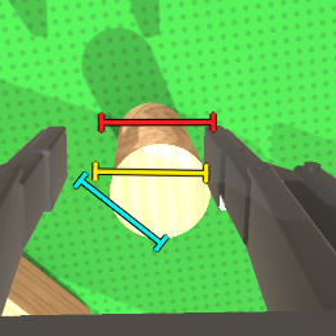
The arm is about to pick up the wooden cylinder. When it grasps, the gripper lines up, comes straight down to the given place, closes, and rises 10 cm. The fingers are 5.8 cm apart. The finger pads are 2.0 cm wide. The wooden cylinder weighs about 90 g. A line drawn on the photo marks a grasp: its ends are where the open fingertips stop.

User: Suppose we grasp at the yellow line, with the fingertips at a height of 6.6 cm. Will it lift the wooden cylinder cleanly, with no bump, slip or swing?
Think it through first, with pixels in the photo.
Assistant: Open fingertips: (95, 171) and (206, 173)
Way in: clear.
The fingers overlap it by 2.1 cm from their tips.
Width at the pads: 4.6 cm
Once gripped, the pads press on it head-on.
Weight: about 90 g
Center of mass: (155, 157), 0.1 cm horizontally from the middle of where it's gripped
The pads can hold that.
Answer: Yes
